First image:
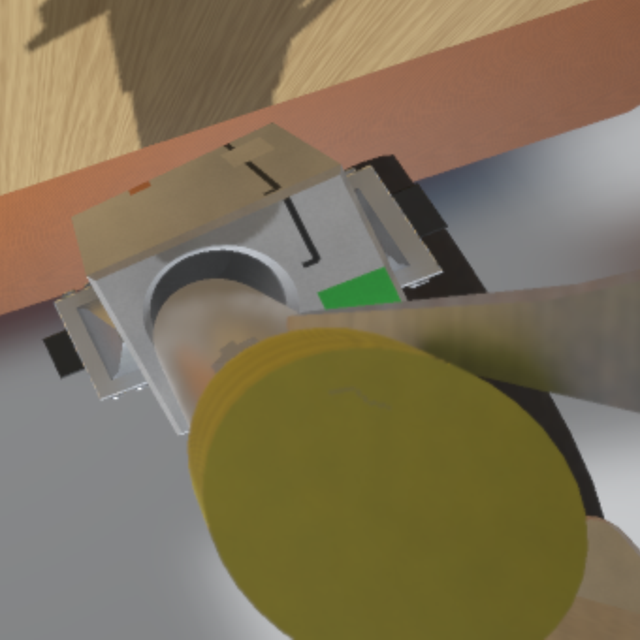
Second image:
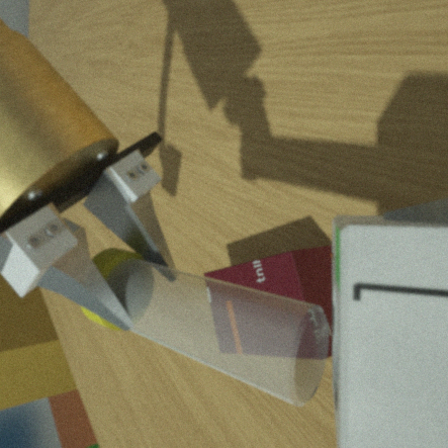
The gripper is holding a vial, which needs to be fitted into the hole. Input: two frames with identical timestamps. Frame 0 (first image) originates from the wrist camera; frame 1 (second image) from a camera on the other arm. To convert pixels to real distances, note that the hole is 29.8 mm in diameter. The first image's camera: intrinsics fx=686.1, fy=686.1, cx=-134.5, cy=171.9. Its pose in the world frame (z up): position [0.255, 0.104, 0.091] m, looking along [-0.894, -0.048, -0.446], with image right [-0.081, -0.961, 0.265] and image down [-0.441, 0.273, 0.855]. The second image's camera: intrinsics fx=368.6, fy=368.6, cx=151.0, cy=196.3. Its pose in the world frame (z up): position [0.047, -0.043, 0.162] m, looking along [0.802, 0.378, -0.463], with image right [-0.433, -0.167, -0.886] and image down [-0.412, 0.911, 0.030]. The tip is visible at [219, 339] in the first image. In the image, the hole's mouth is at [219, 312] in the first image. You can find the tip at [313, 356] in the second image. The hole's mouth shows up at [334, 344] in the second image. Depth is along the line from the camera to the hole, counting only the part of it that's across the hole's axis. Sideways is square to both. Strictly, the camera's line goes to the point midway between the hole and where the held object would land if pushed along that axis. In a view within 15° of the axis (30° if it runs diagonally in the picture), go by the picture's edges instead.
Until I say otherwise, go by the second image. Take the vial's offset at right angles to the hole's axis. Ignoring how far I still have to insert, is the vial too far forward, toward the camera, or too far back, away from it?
It's too far forward.
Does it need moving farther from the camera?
Yes.
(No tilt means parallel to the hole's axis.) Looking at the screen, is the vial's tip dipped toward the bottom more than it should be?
Yes
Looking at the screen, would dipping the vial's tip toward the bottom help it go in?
No
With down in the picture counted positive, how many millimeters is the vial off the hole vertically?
4 mm
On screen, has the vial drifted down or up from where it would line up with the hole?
Down
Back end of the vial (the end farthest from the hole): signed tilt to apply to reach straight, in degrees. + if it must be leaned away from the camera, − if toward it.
-17.4°
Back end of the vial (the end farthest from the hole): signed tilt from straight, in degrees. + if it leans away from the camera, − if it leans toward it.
17.4°
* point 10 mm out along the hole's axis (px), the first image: [232, 334]
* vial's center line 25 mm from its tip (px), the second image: [235, 328]
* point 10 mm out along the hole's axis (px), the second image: [297, 339]
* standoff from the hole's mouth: 6 mm
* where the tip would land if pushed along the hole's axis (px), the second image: [335, 359]
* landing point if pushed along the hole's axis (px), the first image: [211, 327]
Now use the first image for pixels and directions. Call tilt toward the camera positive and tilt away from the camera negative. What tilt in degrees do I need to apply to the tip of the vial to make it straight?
+19.7°
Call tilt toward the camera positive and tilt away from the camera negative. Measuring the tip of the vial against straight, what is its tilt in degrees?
-19.7°
